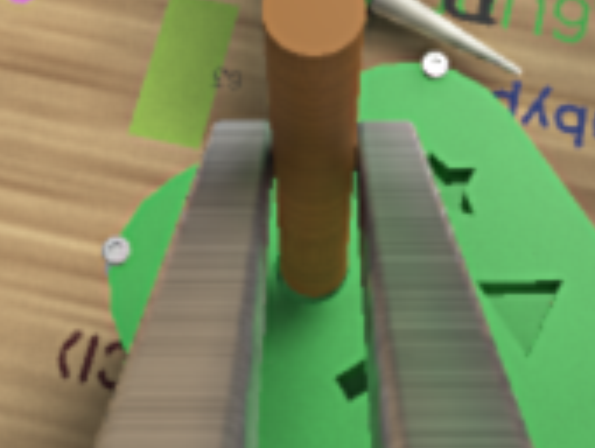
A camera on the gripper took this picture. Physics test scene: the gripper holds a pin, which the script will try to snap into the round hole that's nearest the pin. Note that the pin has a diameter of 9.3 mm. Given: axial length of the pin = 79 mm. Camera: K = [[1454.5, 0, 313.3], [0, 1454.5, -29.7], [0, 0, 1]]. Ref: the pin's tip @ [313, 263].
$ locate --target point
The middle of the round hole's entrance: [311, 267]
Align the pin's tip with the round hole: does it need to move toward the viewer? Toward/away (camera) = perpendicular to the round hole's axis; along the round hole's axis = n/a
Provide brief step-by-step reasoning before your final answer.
Tip at [313, 263], round hole at [311, 267]
Gap along the axis ≈ 4.6 mm
Pushed straight in, it lands at [313, 273]
Its miss has a component of 5.6 px toward the viewer
Scale that way ≈ 6.97 px/mm
Offset = 5.6 / 6.97 = 0.8 mm
Final answer: No

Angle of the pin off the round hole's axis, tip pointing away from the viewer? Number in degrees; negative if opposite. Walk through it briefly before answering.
Tip at [313, 263]
50 mm back along its center line: [313, 129]
If it were straight, that would be at [313, 129]
The difference has a component of 0.0 px toward the viewer
At about 8.72 px/mm, that's 0.0 / 8.72 = 0.0 mm
Its back end leans asin(0.0 / 50) = 0° that way
Final answer: 0
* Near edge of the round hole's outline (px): [311, 303]
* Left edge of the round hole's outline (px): [275, 267]
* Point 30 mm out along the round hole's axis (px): [311, 197]
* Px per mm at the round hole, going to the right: 7.1
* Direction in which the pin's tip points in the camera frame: [0.00, 0.47, 0.88]
